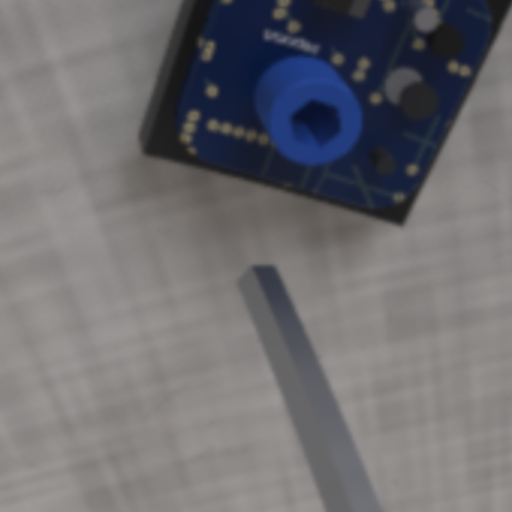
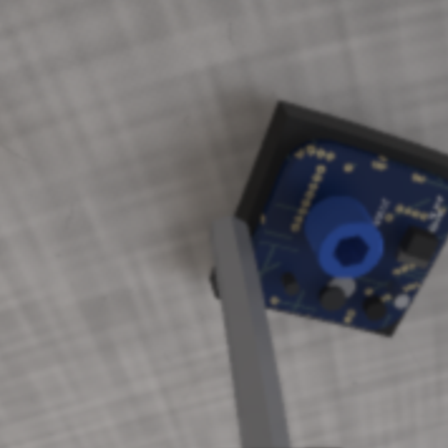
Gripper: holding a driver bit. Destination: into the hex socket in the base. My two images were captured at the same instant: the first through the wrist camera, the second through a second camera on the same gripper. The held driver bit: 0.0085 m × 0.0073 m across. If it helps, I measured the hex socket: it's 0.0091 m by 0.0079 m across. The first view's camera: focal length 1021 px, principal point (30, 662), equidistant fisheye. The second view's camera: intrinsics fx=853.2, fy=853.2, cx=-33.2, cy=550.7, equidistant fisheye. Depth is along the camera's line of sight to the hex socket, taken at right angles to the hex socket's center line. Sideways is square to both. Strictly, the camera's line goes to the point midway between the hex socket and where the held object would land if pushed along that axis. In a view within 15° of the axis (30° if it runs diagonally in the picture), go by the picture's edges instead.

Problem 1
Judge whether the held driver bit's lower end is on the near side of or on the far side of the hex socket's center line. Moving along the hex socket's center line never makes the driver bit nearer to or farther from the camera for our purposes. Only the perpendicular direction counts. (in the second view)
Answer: Near side

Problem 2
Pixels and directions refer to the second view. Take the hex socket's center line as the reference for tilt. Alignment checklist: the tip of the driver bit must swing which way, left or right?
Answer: left

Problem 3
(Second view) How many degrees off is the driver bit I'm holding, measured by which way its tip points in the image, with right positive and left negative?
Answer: 6°

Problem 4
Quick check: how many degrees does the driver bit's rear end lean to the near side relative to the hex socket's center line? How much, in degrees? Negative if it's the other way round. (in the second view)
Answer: -2

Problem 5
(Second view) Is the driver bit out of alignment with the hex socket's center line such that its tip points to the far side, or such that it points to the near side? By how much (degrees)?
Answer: 2° to the near side
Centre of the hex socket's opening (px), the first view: (316, 123)
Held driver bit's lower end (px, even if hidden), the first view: (258, 280)
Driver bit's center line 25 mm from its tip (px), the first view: (300, 375)
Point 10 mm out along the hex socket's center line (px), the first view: (331, 149)
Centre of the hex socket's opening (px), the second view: (351, 251)
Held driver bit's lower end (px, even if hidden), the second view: (227, 229)
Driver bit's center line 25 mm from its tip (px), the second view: (243, 310)
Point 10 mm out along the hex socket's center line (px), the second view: (364, 278)
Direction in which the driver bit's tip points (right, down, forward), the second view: [0.09, -0.85, 0.51]
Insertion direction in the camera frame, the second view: [0.03, -0.80, 0.59]
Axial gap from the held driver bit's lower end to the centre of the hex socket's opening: 0.002 m
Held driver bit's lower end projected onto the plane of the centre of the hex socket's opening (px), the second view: (225, 224)
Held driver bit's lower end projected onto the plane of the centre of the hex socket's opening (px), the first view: (256, 274)
